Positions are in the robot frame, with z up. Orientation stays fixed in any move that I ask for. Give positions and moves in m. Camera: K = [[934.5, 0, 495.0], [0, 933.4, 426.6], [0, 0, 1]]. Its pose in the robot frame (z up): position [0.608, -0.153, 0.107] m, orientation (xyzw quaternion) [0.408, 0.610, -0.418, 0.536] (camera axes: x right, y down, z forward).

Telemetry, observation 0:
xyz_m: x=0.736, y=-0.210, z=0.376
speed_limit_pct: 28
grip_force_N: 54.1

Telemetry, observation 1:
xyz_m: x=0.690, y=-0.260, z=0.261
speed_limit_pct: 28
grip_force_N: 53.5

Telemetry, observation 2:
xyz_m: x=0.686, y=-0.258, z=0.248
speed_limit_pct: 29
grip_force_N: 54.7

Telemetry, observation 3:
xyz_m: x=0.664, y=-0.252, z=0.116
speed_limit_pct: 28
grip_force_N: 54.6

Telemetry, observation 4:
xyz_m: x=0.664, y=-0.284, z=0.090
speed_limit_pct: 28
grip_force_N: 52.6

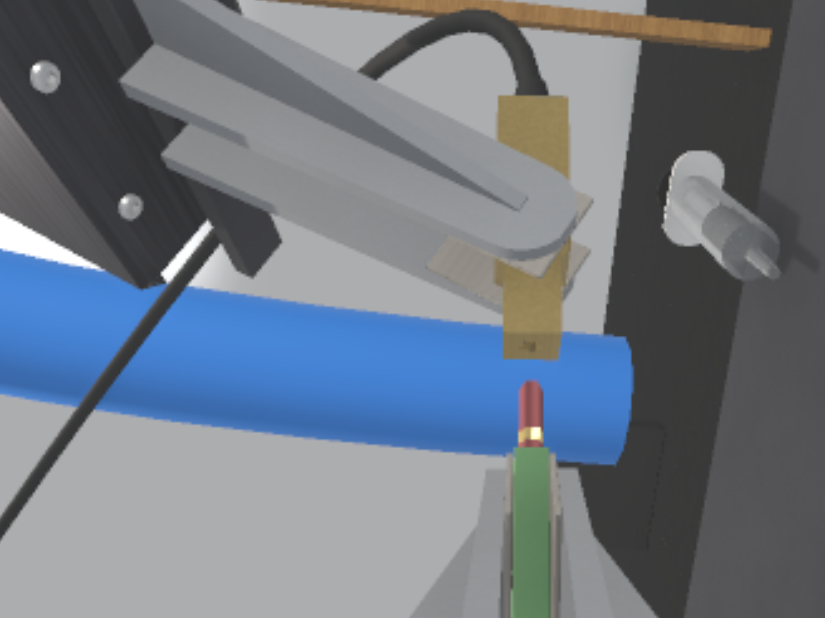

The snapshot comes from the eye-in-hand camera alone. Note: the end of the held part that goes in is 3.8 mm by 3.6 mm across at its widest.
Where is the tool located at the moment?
x=0.664, y=-0.284, z=0.090
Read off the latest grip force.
52.6 N
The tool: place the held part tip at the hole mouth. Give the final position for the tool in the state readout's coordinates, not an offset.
x=0.659, y=-0.288, z=0.090
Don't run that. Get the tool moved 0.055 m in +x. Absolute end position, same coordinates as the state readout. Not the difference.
x=0.719, y=-0.284, z=0.090
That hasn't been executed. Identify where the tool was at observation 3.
x=0.664, y=-0.252, z=0.116
